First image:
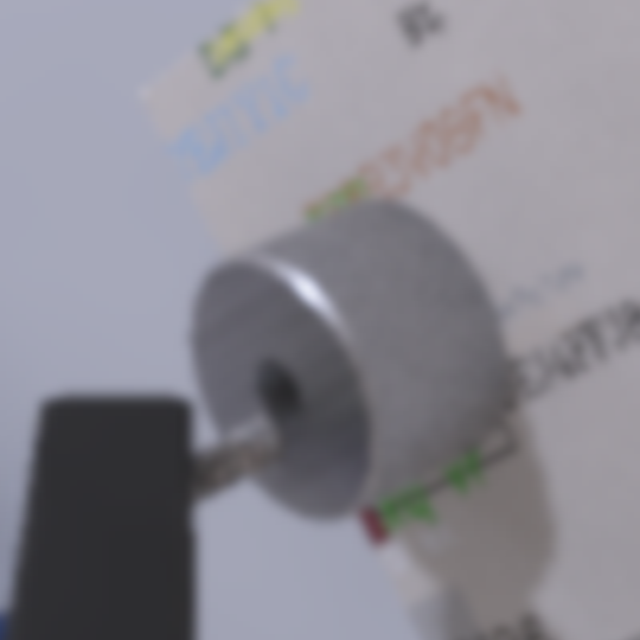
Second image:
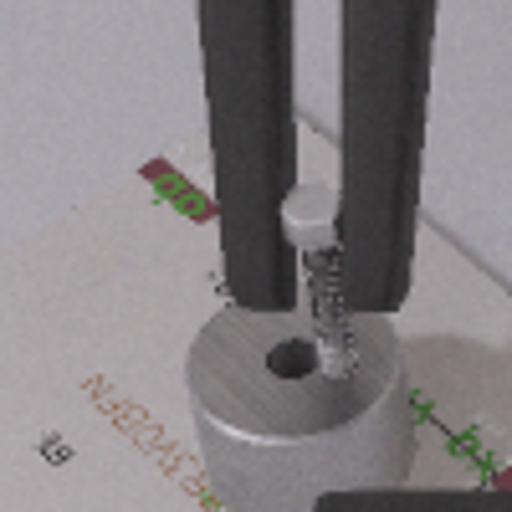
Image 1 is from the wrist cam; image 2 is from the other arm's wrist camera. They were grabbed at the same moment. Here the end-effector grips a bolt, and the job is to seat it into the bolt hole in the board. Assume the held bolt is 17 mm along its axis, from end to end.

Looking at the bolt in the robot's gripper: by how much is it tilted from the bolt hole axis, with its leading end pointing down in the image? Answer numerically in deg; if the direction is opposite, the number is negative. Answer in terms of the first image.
-1
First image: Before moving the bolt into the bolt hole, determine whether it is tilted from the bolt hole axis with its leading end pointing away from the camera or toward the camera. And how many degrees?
3 degrees away
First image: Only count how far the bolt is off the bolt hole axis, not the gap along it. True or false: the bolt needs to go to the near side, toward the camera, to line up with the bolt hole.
True
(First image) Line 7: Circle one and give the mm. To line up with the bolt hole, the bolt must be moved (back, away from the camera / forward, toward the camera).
Forward, toward the camera, 3.2 mm
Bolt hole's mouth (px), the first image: (278, 391)
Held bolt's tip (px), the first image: (267, 441)
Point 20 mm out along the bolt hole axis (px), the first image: (20, 514)
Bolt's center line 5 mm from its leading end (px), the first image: (209, 471)
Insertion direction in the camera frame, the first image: [0.75, -0.33, 0.57]
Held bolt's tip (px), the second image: (340, 364)
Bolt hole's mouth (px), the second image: (293, 359)
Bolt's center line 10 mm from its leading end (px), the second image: (323, 272)
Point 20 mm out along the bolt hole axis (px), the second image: (258, 178)
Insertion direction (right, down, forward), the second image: [0.06, 0.55, 0.83]
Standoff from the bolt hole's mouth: 0.2 mm
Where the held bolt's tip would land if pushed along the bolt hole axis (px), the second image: (340, 366)
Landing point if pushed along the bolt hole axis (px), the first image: (270, 439)
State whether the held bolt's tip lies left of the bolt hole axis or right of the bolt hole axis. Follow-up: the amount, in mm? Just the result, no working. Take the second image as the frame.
3.7 mm right
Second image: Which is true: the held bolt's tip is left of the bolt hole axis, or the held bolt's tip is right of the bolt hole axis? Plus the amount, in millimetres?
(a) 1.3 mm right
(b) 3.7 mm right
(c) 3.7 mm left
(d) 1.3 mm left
b
